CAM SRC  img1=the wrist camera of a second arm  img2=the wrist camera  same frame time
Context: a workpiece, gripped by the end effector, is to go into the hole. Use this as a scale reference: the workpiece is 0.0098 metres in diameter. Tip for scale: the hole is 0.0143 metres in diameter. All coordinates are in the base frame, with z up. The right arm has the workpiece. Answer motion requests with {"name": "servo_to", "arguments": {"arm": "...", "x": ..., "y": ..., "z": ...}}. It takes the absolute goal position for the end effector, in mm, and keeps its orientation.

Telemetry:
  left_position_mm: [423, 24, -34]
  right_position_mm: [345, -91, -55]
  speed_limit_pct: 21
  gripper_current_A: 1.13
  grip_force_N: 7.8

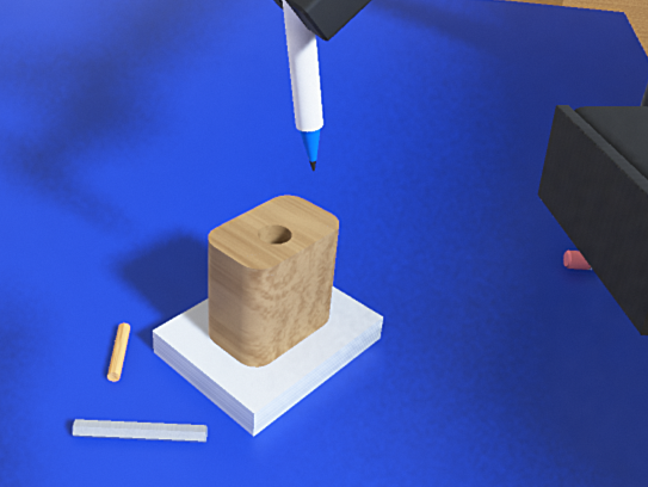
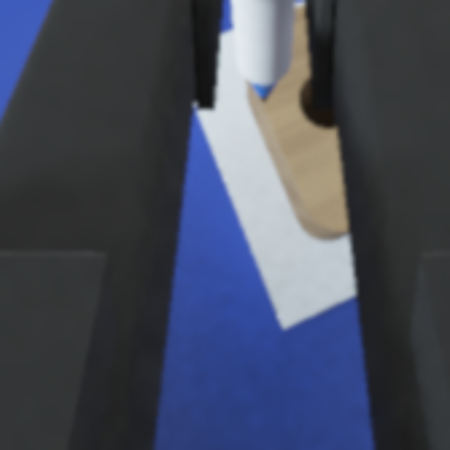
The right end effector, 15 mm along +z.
{"name": "servo_to", "arguments": {"arm": "right", "x": 345, "y": -91, "z": -40}}
